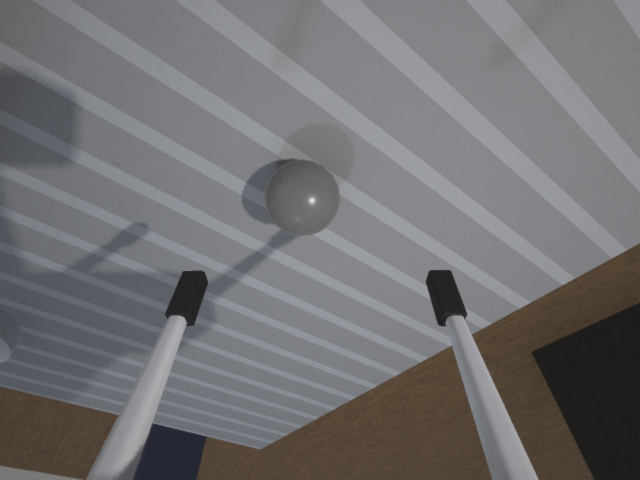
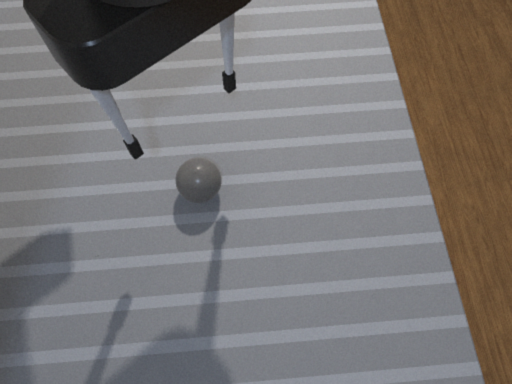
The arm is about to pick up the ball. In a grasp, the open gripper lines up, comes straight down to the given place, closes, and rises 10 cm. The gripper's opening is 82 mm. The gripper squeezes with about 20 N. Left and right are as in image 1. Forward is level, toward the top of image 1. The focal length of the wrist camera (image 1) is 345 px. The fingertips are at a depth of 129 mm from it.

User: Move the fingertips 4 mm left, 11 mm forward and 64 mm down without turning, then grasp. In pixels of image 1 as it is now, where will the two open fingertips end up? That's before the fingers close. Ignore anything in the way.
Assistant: (227, 164) and (394, 162)

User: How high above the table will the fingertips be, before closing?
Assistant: 27 mm

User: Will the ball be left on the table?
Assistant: Yes.
